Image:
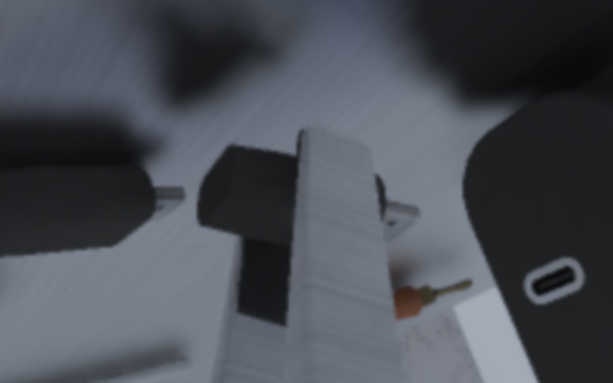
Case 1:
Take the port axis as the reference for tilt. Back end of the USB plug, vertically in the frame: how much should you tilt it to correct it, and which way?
20°, down
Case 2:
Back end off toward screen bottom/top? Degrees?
Toward screen top, 20°
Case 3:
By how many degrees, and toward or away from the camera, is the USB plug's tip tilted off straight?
9 degrees, toward the camera.
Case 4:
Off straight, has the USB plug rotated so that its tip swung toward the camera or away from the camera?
Toward the camera
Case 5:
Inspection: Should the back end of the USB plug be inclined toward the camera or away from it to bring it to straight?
The back end should be inclined 9° toward the camera.
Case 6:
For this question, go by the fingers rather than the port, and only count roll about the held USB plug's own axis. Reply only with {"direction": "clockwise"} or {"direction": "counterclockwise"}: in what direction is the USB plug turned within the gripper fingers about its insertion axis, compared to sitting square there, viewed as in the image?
{"direction": "clockwise"}
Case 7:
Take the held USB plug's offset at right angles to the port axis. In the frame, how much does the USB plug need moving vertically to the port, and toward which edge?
13.0 mm, toward the bottom edge
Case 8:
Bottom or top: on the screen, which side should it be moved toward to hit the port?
bottom
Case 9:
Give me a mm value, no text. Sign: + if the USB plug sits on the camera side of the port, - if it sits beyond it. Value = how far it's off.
-2.5
